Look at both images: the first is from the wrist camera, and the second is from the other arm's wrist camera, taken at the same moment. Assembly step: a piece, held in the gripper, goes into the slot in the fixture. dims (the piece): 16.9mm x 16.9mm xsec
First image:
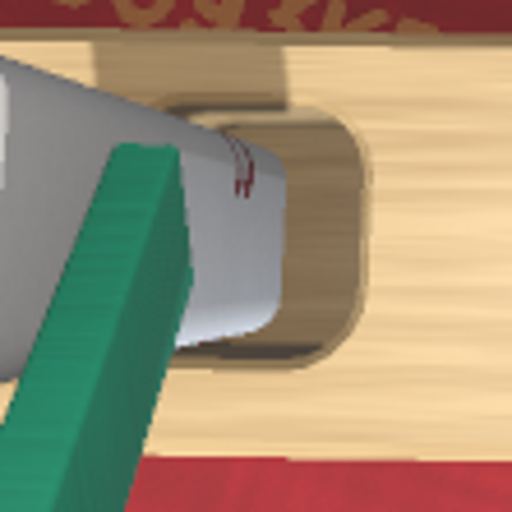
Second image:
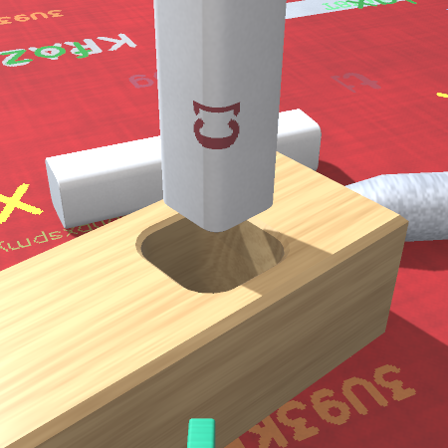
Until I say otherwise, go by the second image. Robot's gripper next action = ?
It's lined up and straight, so push it straight in.
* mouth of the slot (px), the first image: (235, 229)
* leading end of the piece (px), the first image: (192, 237)
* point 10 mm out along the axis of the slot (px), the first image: (214, 227)
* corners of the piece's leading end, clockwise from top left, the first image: (108, 144), (288, 145), (279, 333), (94, 331)
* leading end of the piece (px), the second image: (218, 202)
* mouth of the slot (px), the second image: (212, 244)
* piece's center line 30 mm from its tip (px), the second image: (219, 48)
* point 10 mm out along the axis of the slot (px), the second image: (212, 201)
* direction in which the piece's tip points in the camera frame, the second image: [-0.01, 0.77, 0.64]
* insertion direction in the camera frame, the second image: [-0.01, 0.77, 0.64]
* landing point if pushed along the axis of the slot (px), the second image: (217, 237)
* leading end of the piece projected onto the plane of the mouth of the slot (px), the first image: (211, 238)
